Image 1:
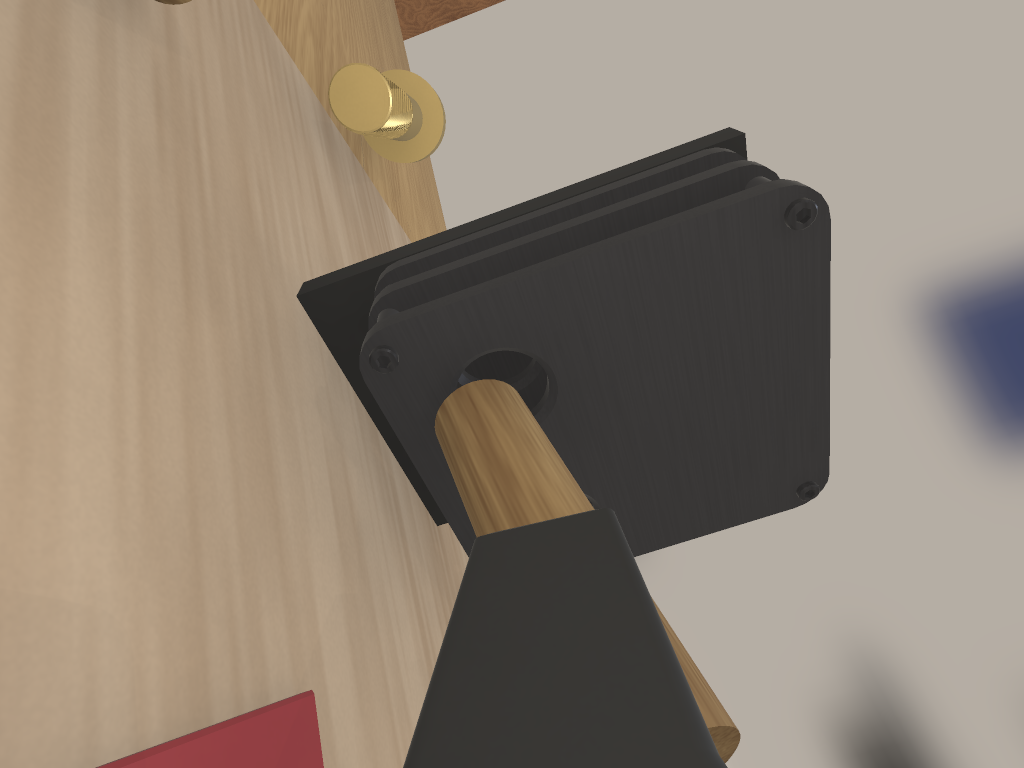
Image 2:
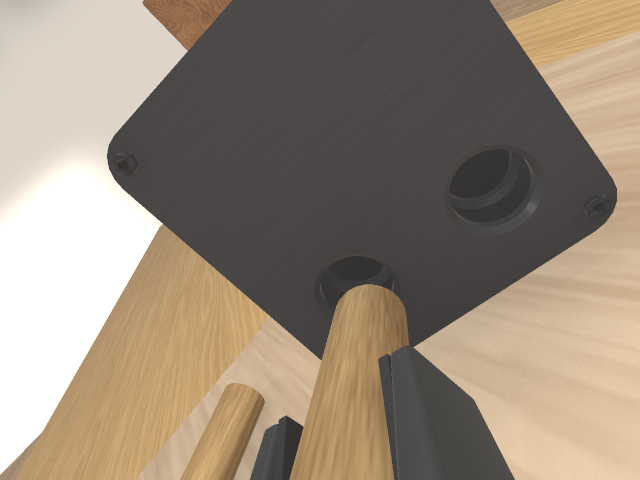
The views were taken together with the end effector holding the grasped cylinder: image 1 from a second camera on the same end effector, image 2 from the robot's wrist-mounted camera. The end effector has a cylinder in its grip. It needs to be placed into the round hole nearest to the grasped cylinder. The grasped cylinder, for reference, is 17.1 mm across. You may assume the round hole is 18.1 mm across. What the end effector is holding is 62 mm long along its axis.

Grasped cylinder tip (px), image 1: (480, 418)
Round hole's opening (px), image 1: (503, 395)
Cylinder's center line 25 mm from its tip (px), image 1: (529, 514)
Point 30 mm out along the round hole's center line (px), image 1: (523, 509)
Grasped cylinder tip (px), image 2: (370, 318)
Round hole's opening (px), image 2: (356, 291)
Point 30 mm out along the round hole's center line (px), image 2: (360, 380)
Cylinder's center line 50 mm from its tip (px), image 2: (357, 469)
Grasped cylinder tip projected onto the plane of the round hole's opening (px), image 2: (369, 305)
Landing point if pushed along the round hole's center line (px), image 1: (478, 402)
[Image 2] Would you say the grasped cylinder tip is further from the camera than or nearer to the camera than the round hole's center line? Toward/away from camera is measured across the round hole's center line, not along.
Further
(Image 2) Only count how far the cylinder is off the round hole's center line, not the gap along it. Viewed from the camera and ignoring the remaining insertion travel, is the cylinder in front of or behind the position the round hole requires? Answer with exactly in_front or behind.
behind
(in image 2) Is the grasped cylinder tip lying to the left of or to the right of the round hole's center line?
Right
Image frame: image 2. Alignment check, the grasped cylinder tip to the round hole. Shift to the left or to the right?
Left
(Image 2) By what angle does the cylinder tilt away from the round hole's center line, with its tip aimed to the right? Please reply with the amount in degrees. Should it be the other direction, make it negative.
4
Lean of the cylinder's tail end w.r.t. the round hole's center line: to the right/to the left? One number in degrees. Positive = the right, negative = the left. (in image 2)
-4
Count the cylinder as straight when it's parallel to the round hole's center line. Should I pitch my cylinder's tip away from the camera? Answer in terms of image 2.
No.
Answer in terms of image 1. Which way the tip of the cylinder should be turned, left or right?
It should be turned to the right.
